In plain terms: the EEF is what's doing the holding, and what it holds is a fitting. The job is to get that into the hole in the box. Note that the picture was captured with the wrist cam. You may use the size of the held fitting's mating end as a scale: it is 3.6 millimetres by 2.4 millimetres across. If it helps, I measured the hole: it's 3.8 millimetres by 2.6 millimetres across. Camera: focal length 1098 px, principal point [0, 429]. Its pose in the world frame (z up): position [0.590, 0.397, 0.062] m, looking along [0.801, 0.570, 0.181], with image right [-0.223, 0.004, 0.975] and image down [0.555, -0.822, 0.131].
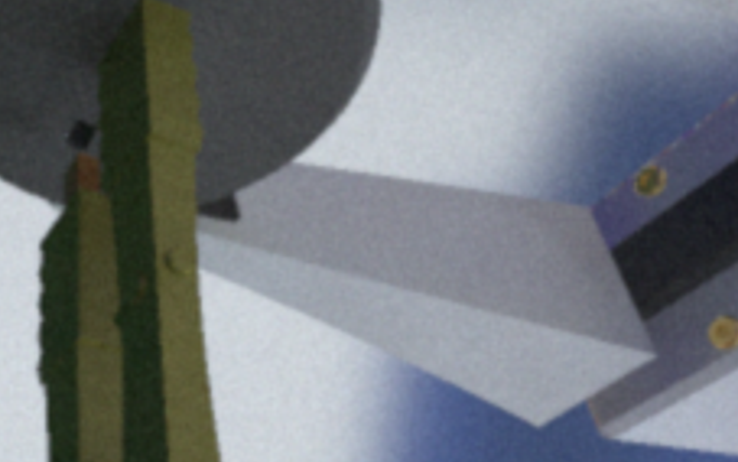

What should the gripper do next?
It's lined up and straight, so slide it straight in.
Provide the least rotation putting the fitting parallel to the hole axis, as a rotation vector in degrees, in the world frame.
[0, 0, -1]
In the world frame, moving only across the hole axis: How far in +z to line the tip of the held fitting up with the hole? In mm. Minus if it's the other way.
0.0
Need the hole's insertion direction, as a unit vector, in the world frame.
[-0.06, 1.00, 0.01]
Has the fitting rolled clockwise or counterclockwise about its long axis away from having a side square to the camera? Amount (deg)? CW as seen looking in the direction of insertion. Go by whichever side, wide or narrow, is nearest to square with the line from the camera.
Hard to tell from this view: probably between 43° clockwise and 10° clockwise. I'd look again from closer, or from another side.
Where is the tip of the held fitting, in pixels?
[80, 165]
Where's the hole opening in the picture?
[80, 135]
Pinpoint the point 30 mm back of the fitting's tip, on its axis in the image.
[83, 396]
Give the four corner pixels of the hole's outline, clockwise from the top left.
[77, 120], [98, 127], [83, 150], [62, 143]
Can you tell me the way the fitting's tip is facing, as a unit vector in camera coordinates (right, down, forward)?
[0.03, -0.86, 0.51]
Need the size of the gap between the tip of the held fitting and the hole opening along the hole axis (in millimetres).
4.6 mm
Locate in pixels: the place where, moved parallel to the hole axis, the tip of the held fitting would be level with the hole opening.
[80, 135]
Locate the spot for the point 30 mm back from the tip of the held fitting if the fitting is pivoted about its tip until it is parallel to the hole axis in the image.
[85, 395]
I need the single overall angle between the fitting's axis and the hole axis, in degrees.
1°
